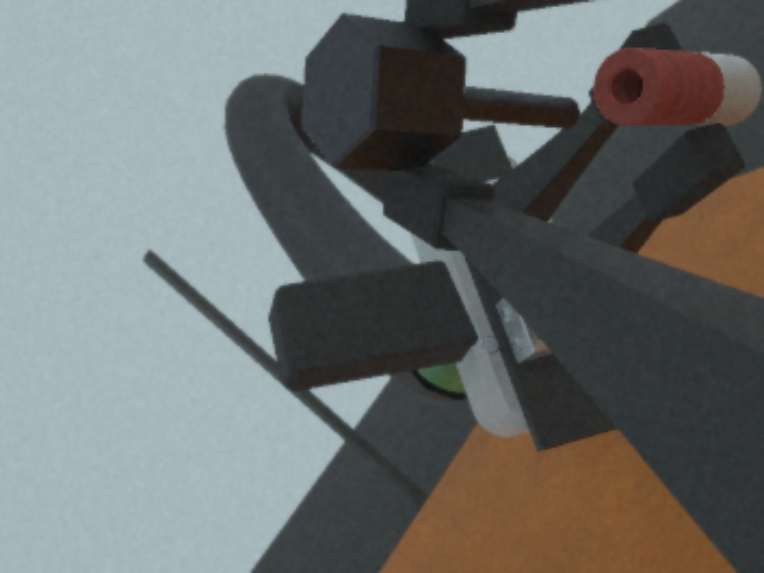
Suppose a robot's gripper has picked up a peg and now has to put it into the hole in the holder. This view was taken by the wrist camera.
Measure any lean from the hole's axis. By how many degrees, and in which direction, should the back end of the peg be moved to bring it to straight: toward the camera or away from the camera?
3°, toward the camera
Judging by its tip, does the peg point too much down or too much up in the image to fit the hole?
down
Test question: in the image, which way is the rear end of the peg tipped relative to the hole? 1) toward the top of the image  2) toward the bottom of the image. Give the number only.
1
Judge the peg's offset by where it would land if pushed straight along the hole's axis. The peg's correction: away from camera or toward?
Toward the camera.
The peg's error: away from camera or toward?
Away from the camera.
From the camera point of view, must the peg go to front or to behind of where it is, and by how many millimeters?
To front, 6 mm
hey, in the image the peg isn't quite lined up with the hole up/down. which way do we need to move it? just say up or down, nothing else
up
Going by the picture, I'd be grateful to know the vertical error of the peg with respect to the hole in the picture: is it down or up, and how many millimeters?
Down, 4 mm
